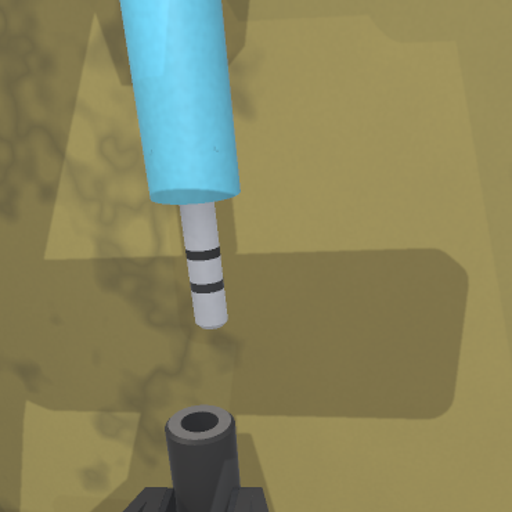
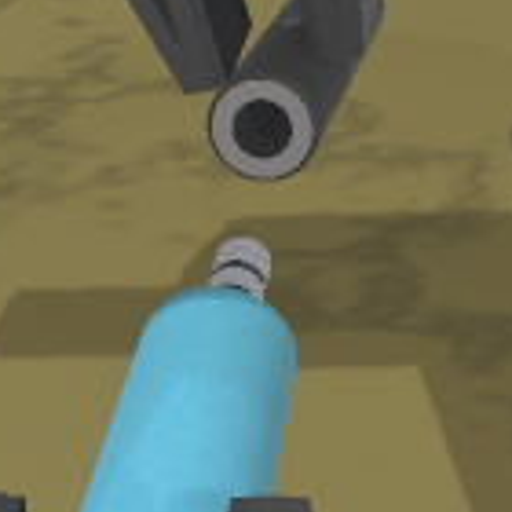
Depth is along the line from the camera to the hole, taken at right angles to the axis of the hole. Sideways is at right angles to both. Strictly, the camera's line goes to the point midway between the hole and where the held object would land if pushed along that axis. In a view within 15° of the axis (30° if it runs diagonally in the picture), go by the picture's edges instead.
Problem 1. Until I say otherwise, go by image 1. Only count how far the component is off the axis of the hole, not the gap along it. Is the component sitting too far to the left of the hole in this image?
No
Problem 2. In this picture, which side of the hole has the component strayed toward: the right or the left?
It has strayed toward the right.
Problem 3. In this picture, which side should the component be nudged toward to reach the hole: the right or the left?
It should be nudged toward the left.
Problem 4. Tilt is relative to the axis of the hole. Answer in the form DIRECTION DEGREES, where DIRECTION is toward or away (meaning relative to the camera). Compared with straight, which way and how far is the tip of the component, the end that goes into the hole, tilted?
toward 6
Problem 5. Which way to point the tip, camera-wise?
Away from the camera.
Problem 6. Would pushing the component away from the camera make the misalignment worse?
Yes
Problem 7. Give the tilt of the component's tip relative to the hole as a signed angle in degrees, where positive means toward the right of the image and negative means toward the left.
+2°
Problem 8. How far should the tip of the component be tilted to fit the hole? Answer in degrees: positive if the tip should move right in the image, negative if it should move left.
-2°
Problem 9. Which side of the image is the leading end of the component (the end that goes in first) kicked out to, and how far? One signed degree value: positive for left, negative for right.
-2°
